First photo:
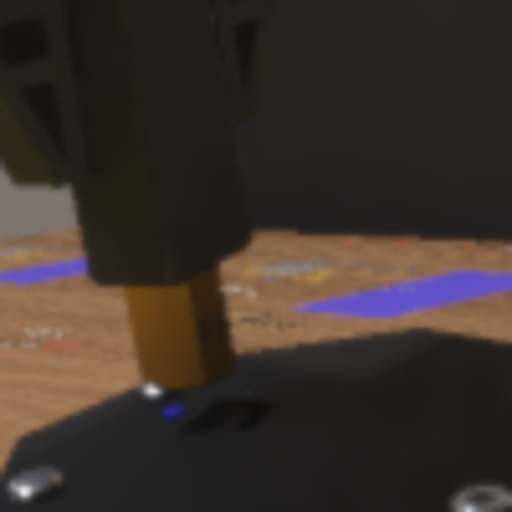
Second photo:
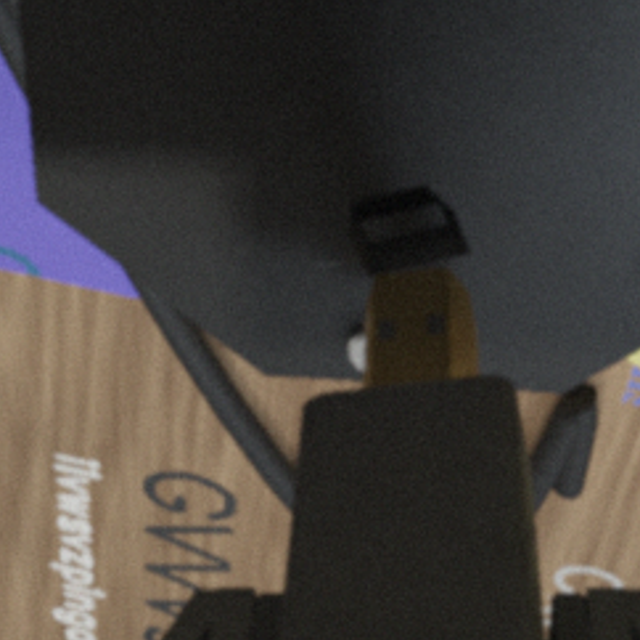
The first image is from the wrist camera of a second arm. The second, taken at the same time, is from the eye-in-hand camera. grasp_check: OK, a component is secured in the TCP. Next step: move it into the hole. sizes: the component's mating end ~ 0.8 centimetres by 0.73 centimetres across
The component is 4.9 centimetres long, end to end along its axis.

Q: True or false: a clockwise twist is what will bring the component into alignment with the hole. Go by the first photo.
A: False

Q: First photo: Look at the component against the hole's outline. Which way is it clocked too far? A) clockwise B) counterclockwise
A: A

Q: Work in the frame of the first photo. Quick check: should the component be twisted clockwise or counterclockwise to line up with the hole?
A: counterclockwise

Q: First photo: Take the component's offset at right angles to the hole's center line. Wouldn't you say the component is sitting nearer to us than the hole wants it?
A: No

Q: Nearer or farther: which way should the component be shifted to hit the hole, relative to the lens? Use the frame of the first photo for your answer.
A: Nearer

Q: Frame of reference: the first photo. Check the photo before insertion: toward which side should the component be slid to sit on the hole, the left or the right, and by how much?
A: The right, 3 mm
